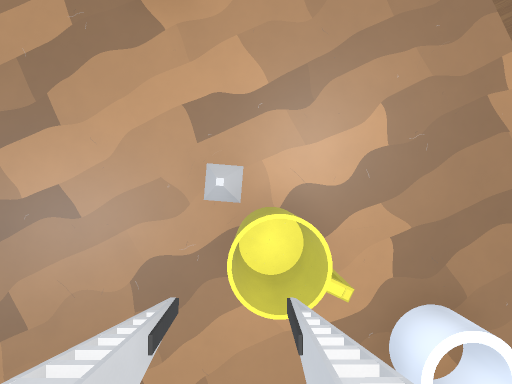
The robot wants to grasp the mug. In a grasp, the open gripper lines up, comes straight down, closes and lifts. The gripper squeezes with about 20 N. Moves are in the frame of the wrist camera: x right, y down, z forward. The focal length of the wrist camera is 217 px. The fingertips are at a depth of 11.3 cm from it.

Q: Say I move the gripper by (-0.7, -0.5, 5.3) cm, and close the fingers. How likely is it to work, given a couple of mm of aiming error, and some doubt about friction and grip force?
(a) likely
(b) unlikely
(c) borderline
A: c

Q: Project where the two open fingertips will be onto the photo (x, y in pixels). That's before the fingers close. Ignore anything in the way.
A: (194, 262) and (268, 263)

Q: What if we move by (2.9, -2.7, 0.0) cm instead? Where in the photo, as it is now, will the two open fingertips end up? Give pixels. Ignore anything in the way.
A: (235, 253) and (343, 253)

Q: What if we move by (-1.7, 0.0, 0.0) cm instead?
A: (146, 305) and (254, 306)

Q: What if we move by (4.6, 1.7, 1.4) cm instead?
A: (266, 320) and (361, 320)

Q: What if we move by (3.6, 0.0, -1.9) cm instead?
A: (245, 328) and (374, 328)

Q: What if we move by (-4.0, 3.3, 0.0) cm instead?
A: (101, 369) and (209, 368)

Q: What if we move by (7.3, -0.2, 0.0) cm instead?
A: (318, 302) and (425, 302)

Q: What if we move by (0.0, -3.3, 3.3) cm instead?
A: (196, 230) and (279, 230)

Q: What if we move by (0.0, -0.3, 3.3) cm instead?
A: (196, 275) and (279, 275)
